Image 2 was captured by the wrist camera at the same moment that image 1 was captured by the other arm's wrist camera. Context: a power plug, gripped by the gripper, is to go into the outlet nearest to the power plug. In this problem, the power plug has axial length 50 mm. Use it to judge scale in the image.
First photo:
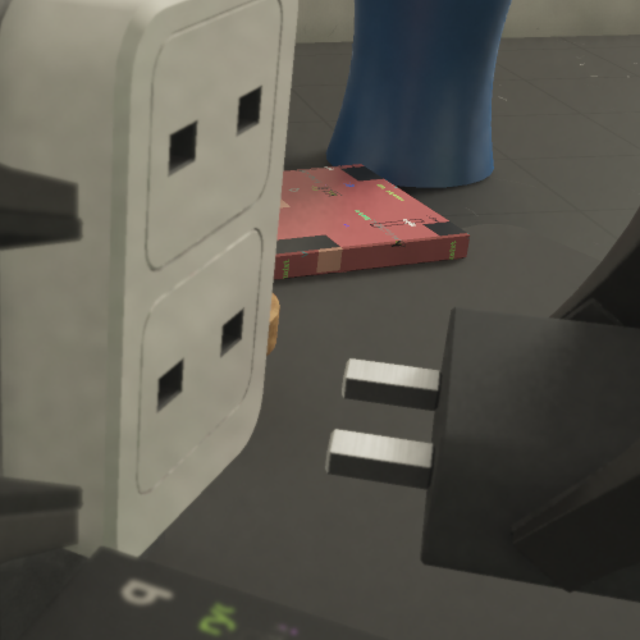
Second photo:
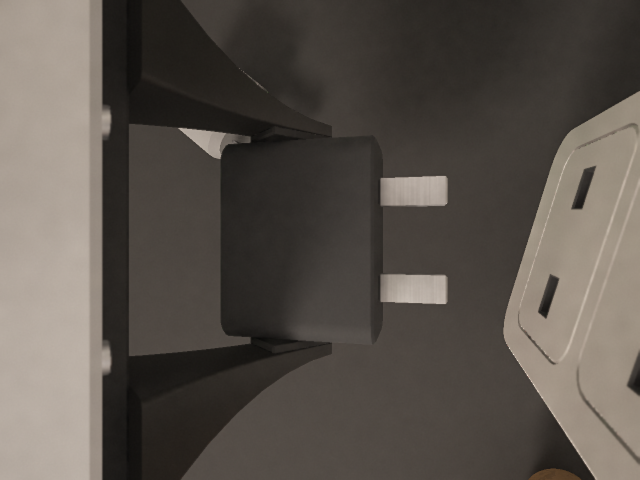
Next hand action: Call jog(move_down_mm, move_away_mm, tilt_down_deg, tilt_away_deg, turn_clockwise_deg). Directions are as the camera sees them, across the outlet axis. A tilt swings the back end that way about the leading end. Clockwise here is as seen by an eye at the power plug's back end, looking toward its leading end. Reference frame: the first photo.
jog(-2.6, -7.9, 8, -13, 3)
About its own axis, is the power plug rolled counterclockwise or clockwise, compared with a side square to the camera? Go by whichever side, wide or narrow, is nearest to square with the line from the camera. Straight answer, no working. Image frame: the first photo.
Counterclockwise
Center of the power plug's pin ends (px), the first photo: (336,412)
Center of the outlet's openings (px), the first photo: (202,357)
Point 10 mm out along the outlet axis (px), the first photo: (259,373)
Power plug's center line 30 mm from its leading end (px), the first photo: (537,442)
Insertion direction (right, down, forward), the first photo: [-0.84, -0.25, 0.49]
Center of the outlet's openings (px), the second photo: (565,243)
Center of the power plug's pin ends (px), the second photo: (447,239)
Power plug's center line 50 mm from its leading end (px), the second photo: (242,239)
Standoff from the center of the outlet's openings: 21.2 mm
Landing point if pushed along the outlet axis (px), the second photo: (547,266)
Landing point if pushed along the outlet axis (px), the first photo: (215,378)
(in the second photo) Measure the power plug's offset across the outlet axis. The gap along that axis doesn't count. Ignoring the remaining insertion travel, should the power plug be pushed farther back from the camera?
No.
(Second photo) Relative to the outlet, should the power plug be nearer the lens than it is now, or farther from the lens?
Nearer
